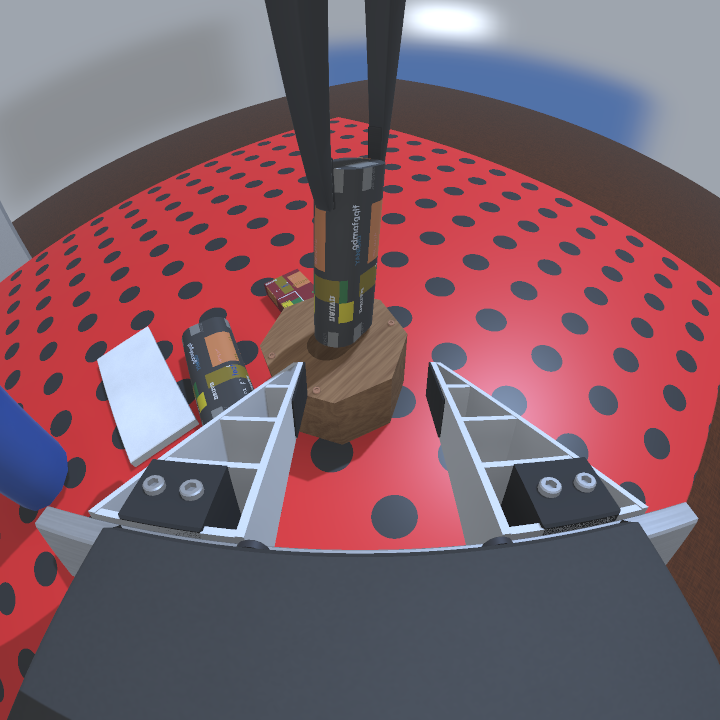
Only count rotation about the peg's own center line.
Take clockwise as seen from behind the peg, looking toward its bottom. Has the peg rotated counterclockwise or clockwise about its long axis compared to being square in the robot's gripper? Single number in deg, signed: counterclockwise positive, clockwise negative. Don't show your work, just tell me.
-0.9
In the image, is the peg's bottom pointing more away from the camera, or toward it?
away
